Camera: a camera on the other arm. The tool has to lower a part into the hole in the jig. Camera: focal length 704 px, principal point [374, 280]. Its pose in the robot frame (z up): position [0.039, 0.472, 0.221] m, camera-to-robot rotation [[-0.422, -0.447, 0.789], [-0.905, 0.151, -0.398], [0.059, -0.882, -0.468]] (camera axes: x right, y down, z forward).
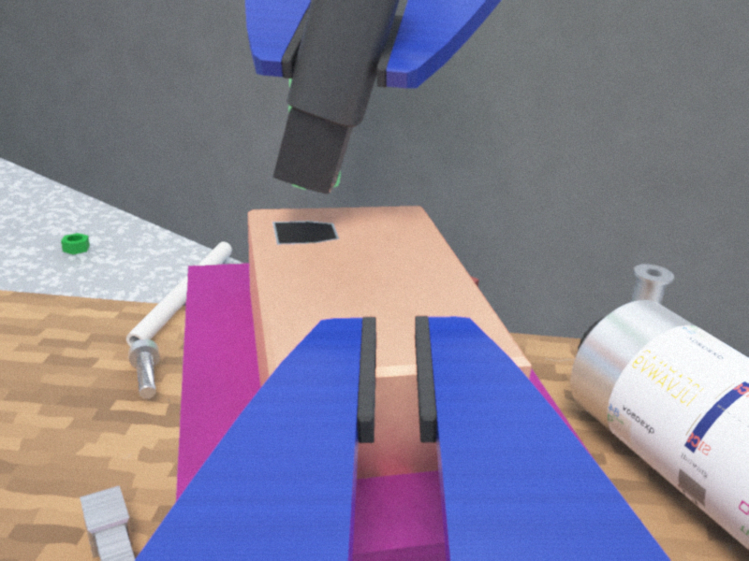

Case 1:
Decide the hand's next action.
Swing the part's back end 14 deg left, pivoting on its bottom. Roll it 22 deg counterclockwise, as seen from its back end. Shift the part 5 mm toward the camera. Then slide it straight in.

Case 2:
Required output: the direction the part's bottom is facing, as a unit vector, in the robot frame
[0.09, 0.22, -0.97]

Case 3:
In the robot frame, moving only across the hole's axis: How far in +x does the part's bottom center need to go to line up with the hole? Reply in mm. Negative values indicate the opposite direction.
-5

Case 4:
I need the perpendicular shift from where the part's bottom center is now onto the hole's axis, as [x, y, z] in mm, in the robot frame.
[-4.5, 1.5, 0.0]

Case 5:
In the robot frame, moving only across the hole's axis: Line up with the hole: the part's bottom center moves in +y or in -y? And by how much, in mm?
+y, 2 mm

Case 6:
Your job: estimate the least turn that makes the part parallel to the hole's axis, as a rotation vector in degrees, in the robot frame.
[-13, 5, 0]

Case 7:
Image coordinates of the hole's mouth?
[305, 232]

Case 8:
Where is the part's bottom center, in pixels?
[305, 180]

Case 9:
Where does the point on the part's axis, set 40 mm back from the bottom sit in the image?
[351, 17]

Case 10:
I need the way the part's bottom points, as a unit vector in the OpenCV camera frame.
[-0.30, 0.85, 0.44]

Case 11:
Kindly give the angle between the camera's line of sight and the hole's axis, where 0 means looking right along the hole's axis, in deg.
66 deg

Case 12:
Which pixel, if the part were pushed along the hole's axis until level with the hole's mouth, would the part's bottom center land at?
[305, 224]

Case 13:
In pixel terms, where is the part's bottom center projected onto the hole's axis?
[306, 187]
